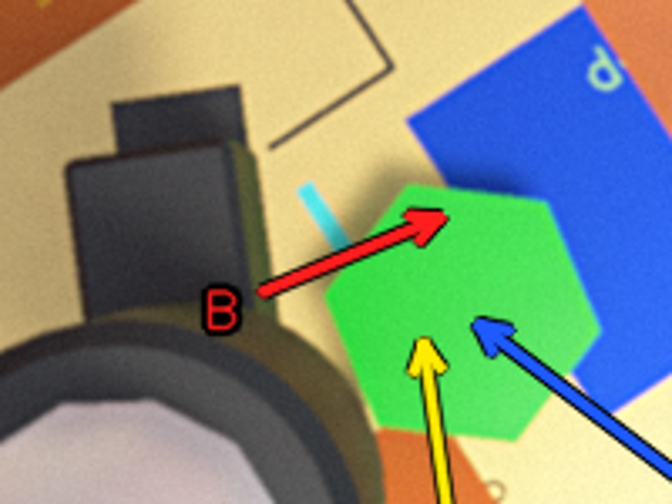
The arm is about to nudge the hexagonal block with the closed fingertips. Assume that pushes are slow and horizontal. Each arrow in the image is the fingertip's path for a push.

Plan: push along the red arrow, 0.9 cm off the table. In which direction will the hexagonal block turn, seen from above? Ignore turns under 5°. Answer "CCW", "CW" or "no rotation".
CW
